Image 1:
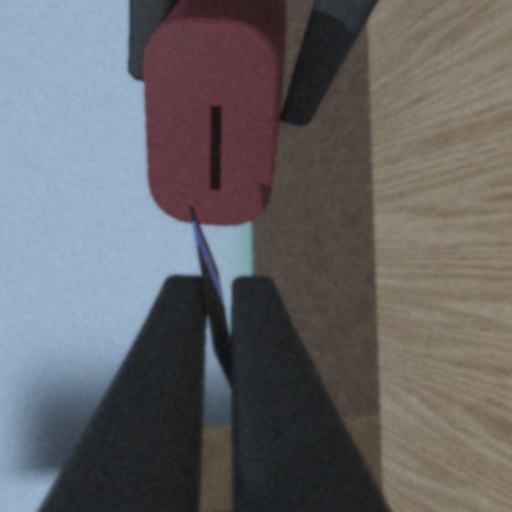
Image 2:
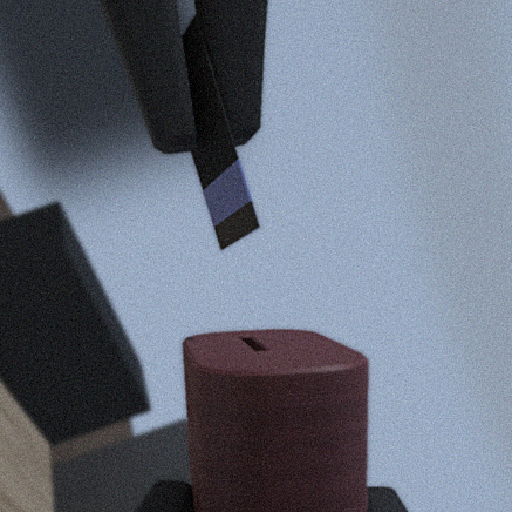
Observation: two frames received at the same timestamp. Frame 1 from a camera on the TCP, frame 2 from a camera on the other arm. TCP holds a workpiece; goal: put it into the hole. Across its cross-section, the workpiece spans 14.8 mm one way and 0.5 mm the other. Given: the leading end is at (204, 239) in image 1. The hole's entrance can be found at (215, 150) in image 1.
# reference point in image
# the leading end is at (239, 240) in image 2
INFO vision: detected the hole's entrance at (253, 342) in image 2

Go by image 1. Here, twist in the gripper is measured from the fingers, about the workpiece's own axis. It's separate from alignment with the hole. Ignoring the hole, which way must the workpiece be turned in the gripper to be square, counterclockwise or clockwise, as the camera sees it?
It must be turned clockwise in the gripper.
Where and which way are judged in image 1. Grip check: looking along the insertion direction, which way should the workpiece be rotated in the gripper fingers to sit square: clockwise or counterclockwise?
Clockwise
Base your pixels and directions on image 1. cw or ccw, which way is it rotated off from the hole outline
ccw
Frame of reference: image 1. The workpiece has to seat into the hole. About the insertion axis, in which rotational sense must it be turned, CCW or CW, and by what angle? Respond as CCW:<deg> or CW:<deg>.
CW:17
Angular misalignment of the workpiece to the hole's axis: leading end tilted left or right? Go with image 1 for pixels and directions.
Left
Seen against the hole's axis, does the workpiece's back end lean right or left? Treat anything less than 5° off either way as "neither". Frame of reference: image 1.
Right
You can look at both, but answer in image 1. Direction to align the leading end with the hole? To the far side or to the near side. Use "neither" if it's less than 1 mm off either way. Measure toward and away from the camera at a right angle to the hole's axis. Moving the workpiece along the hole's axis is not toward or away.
Near side
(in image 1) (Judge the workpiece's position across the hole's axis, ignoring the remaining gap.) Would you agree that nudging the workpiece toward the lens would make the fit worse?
No
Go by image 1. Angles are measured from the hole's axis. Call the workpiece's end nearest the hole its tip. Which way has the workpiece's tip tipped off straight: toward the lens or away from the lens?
Toward the lens, by 5°.
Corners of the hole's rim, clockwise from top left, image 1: (211, 106), (221, 107), (220, 191), (210, 190)
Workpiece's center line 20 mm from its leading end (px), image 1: (220, 328)
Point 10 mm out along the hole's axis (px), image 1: (208, 174)
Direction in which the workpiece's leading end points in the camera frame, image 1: [-0.12, -0.60, 0.79]
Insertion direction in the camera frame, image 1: [0.12, -0.47, 0.87]
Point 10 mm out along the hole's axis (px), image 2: (250, 274)
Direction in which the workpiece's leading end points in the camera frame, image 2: [0.29, 0.94, 0.16]
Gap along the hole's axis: 1.5 cm
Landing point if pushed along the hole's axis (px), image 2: (242, 334)
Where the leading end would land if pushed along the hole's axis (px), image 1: (215, 197)
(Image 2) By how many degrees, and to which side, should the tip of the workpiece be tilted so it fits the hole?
15° to the left
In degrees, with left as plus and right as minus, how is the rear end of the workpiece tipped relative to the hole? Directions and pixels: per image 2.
+15°
